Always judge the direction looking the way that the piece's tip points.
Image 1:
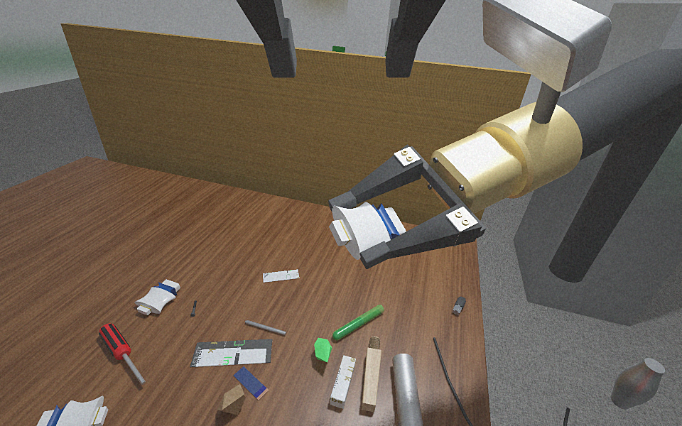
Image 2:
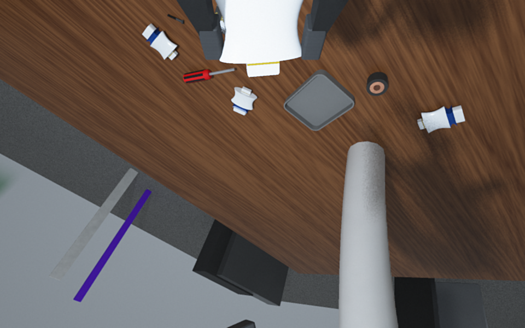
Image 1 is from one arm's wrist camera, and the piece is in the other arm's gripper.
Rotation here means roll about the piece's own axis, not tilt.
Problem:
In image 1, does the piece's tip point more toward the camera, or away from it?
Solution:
Toward
